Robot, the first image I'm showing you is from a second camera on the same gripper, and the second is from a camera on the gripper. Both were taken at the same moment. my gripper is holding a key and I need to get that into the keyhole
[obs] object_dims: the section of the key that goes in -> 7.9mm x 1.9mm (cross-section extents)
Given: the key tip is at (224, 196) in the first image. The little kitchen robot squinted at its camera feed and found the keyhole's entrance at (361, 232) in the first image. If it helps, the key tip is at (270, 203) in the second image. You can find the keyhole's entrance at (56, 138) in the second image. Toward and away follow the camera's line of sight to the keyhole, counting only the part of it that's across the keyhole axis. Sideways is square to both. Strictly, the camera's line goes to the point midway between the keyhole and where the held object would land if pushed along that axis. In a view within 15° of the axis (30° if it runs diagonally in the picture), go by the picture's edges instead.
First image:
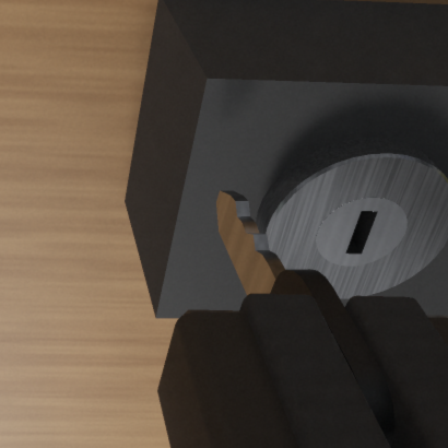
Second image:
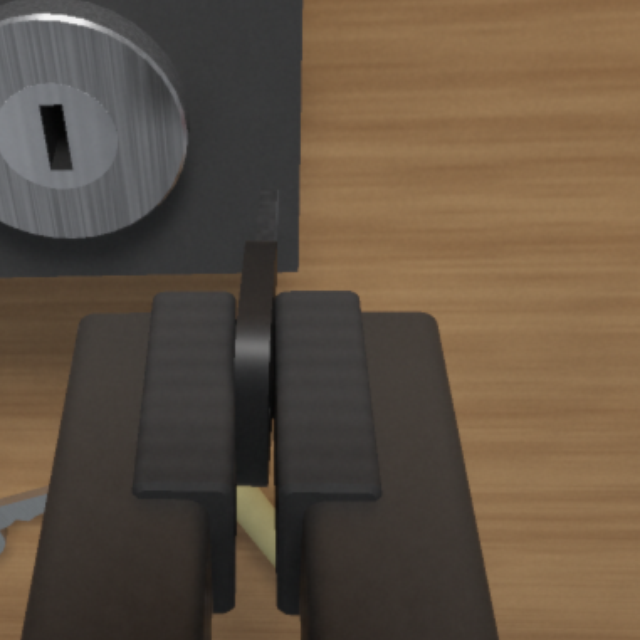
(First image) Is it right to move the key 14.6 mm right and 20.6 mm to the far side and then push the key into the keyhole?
Not yet. Tilt the key's tail end 5.2 degrees to the near side, pivoting on its tip. Then make that move, and push it straight in.
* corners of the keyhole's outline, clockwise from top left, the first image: (361, 210), (377, 211), (361, 253), (345, 253)
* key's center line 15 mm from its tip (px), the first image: (266, 283)
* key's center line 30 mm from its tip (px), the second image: (255, 378)
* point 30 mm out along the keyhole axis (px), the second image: (12, 319)
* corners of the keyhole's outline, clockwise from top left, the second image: (38, 104), (62, 104), (73, 169), (50, 170)
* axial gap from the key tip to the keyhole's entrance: 2.1 mm
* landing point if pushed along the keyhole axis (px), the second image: (269, 192)
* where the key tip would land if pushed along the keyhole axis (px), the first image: (219, 186)
